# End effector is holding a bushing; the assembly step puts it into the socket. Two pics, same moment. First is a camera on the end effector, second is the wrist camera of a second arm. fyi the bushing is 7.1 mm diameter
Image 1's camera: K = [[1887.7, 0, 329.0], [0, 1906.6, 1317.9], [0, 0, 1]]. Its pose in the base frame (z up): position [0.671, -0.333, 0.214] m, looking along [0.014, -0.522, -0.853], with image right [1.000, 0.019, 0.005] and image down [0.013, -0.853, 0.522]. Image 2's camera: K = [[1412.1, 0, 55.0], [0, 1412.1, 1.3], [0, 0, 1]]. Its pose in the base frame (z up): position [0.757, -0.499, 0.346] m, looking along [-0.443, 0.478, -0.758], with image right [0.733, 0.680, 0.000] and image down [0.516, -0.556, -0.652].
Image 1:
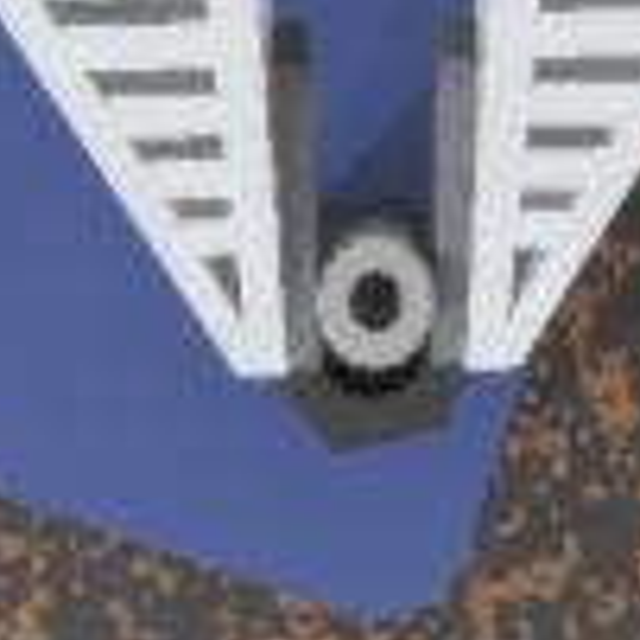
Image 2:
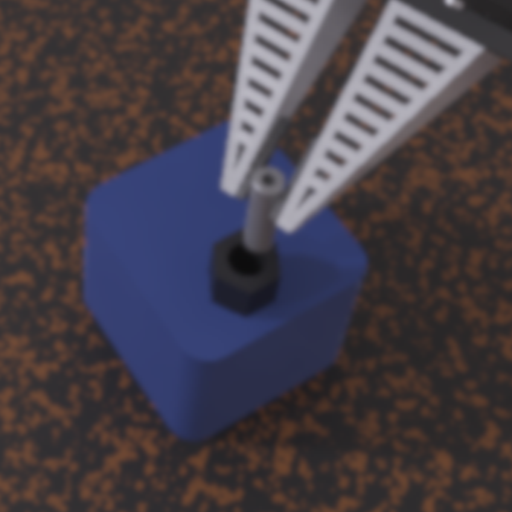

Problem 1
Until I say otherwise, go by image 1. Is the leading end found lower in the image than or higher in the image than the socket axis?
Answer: Higher
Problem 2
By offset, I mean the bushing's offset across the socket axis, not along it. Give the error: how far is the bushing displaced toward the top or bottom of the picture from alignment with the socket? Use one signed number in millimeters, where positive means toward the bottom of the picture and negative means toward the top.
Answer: -4 mm
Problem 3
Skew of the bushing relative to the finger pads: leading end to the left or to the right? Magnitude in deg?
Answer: 0°
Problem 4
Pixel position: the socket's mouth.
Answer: (370,331)
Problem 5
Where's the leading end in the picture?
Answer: (375,278)
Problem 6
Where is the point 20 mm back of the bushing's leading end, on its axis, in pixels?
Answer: (376,297)
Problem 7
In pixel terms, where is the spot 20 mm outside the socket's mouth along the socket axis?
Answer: (378,355)
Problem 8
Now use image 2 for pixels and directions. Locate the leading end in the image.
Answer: (258,238)
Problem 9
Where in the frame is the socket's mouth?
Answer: (246,259)
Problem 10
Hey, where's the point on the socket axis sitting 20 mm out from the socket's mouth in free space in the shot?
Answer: (255,213)
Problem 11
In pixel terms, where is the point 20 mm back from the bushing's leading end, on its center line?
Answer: (267,190)
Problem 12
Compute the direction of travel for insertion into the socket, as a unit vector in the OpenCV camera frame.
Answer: [0.00, 0.65, 0.76]
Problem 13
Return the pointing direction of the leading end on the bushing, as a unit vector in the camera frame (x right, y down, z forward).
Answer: [0.02, 0.66, 0.75]
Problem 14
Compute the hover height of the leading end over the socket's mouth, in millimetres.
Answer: 5 mm
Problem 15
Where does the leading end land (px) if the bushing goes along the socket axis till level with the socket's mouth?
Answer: (256,250)
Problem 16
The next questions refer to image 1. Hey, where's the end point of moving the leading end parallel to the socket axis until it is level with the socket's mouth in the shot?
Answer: (374,274)
